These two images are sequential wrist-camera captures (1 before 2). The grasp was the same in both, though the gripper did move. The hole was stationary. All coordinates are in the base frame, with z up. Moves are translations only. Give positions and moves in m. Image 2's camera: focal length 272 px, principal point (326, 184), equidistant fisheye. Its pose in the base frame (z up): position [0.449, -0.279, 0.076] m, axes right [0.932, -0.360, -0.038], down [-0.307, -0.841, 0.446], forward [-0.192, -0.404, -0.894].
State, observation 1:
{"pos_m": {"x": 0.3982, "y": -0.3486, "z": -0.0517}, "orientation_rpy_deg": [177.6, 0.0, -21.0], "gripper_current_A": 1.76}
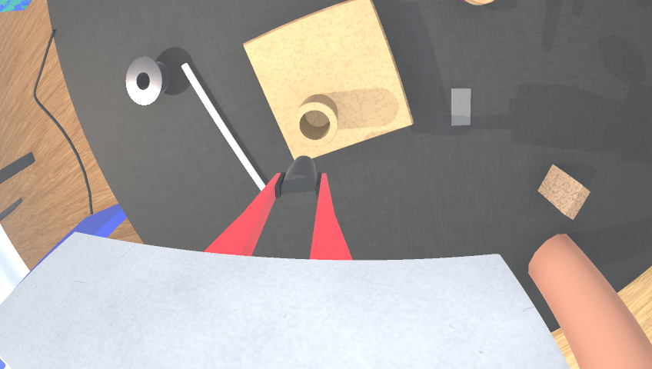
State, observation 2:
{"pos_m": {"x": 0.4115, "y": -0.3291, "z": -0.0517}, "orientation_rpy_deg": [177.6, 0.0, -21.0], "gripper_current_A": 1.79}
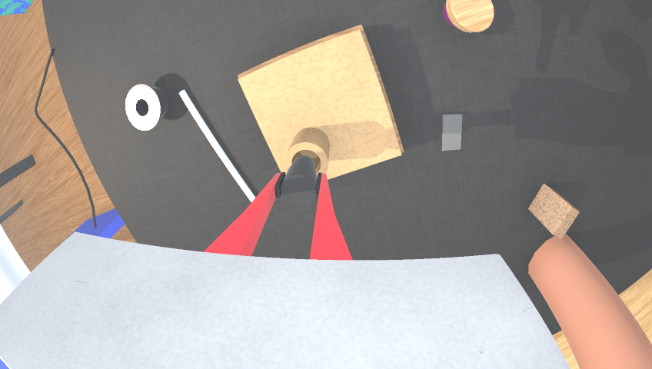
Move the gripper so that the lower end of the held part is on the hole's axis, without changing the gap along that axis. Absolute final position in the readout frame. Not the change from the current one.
{"x": 0.4126, "y": -0.3292, "z": -0.0517}

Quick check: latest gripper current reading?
1.79 A

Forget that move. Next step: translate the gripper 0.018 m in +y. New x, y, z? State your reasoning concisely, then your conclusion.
Now at {"x": 0.4115, "y": -0.3291, "z": -0.0517}
Move by {"x": 0.0000, "y": 0.0180, "z": 0.0000}
x: 0.4115 + 0.0000 = 0.4115
y: -0.3291 + 0.0180 = -0.3111
z: -0.0517 + 0.0000 = -0.0517
Answer: {"x": 0.4115, "y": -0.3111, "z": -0.0517}

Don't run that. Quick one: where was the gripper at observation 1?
{"x": 0.3982, "y": -0.3486, "z": -0.0517}
